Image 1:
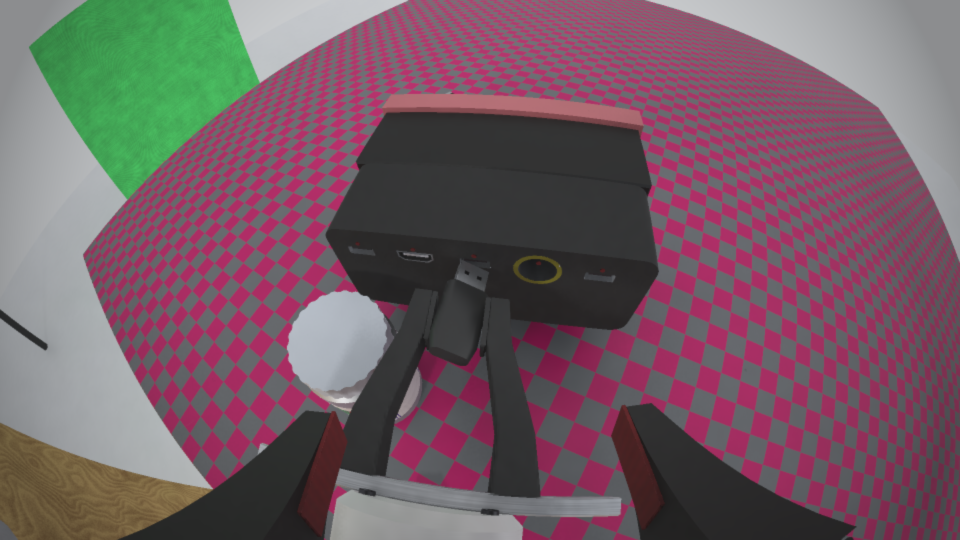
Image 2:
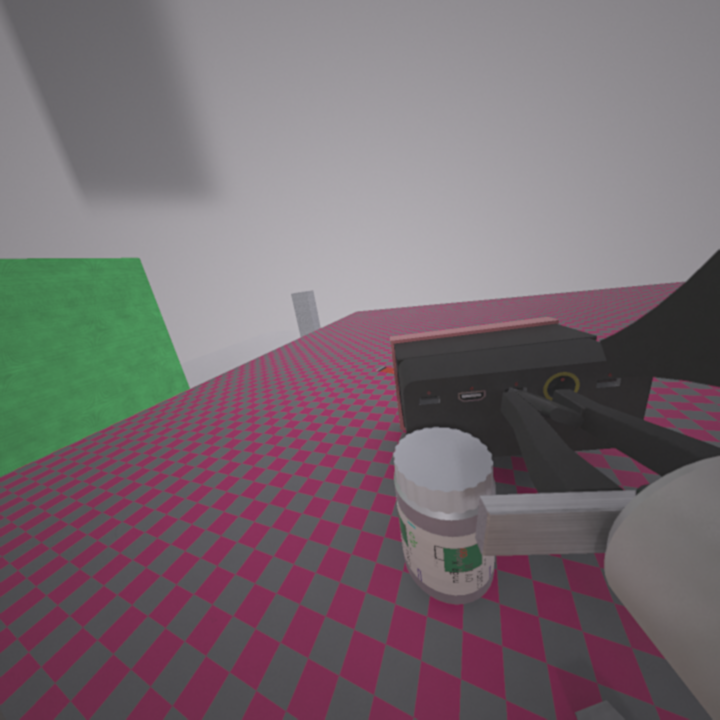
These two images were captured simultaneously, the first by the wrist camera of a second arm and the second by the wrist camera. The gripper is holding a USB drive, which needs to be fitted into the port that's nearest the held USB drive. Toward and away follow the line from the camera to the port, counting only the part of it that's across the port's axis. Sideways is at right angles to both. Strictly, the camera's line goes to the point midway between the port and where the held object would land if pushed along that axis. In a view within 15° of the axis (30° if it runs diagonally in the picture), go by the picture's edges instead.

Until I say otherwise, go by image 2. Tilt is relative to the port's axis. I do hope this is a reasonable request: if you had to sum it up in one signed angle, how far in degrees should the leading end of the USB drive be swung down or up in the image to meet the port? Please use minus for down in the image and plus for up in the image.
+8°

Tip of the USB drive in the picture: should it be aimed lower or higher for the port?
higher

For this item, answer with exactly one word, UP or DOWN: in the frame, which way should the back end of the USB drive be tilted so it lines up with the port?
DOWN

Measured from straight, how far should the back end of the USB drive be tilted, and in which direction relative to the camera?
10°, away from the camera

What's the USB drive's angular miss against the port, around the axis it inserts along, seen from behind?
25 degrees clockwise

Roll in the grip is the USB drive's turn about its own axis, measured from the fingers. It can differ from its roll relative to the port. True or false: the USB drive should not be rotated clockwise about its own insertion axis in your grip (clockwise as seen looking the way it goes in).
True

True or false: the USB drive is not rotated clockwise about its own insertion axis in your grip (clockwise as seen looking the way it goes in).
False
